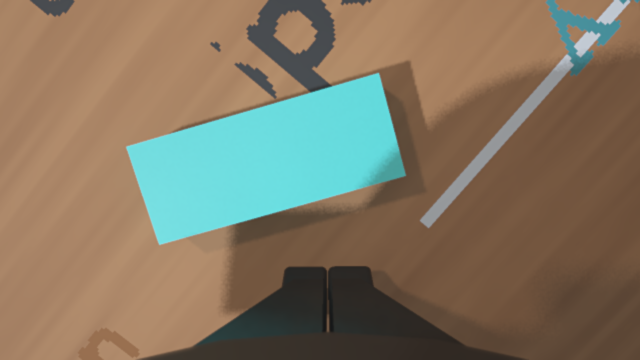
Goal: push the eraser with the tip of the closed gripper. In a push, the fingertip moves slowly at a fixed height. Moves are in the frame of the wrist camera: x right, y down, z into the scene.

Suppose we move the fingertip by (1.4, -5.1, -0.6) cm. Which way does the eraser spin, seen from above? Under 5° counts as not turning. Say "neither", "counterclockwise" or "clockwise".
counterclockwise

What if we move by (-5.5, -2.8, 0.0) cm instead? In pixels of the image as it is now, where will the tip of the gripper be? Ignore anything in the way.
(85, 173)

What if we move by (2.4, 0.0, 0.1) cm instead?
(434, 296)
